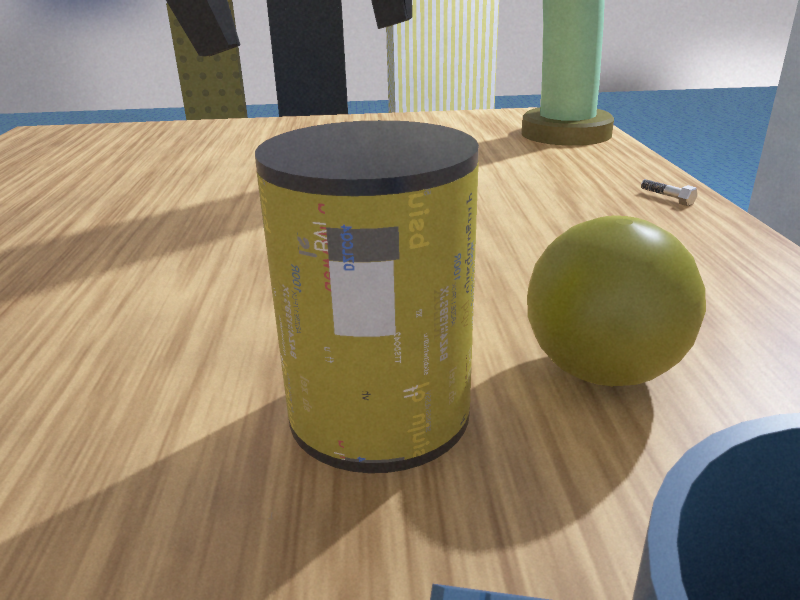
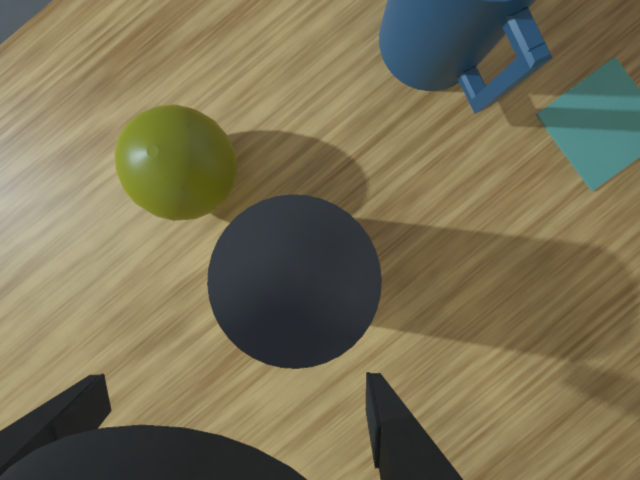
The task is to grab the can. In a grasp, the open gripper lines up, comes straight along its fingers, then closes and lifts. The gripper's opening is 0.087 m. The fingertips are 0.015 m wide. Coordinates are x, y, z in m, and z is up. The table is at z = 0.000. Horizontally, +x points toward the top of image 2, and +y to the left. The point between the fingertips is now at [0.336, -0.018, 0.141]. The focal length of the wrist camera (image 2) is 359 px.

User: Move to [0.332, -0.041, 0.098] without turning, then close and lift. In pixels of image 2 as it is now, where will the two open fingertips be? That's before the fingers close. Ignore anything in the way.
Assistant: [213, 359] and [402, 358]

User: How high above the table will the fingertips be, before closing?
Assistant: 0.098 m

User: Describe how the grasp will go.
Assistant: It slips out as the fingers close.
